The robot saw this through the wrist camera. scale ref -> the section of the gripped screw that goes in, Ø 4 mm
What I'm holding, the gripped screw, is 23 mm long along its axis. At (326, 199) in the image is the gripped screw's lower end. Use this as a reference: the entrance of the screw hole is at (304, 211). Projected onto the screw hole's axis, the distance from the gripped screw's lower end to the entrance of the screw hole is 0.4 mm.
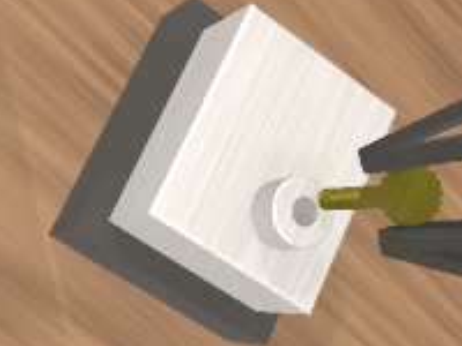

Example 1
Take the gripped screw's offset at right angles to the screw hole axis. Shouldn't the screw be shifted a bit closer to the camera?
Yes
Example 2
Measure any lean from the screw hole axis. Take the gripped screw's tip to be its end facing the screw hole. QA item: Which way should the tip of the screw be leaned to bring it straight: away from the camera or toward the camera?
The tip should be leaned 4° toward the camera.
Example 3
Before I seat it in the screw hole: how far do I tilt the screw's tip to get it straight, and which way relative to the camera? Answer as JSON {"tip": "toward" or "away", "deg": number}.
{"tip": "toward", "deg": 4}
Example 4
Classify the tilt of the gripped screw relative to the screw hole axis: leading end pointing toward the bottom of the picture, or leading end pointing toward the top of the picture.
up
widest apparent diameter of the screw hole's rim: 31 px
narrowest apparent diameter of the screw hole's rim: 25 px
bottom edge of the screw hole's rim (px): (306, 226)
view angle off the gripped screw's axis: 35 deg
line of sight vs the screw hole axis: 37 deg
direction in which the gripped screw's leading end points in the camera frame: [-0.29, 0.00, 0.96]
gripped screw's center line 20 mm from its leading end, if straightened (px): (408, 187)
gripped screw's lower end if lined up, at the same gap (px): (306, 211)
